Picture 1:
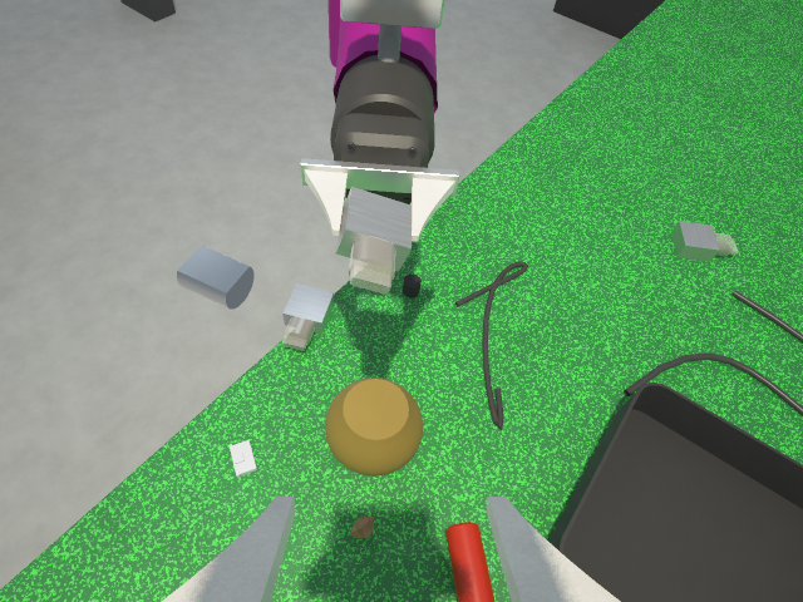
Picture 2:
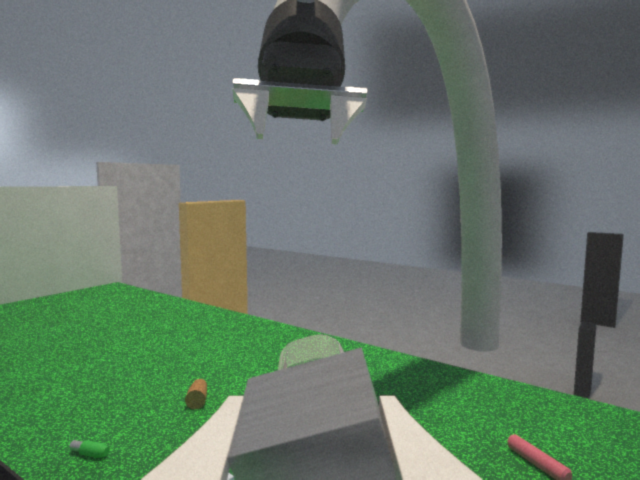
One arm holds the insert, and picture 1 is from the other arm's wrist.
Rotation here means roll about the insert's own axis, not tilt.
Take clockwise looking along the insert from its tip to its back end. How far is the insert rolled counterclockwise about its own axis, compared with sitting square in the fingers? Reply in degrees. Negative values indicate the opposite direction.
-16.6

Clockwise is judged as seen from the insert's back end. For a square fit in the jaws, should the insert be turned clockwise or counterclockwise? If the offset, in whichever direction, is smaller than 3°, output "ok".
clockwise

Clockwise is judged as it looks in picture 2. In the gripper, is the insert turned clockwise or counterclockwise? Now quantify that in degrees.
16.6° counterclockwise

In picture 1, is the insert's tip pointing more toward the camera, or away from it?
toward

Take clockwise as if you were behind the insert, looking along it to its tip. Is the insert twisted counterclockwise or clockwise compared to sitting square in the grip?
counterclockwise
